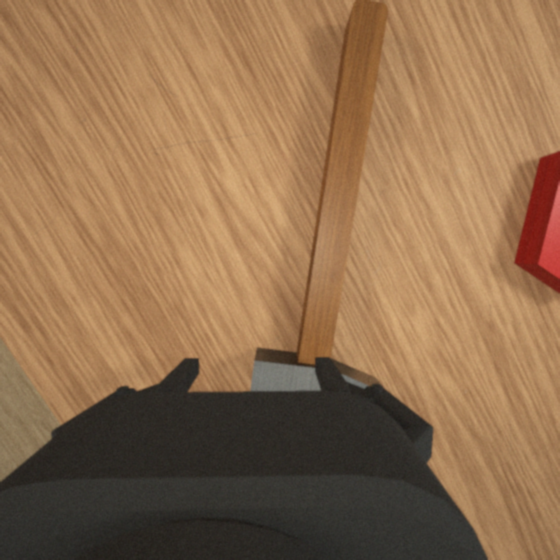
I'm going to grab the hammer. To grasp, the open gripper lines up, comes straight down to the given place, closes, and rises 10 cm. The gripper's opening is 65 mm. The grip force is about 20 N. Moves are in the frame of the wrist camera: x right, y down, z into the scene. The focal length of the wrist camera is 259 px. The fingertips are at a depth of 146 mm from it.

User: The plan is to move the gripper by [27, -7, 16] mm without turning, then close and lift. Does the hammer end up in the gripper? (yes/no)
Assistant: yes
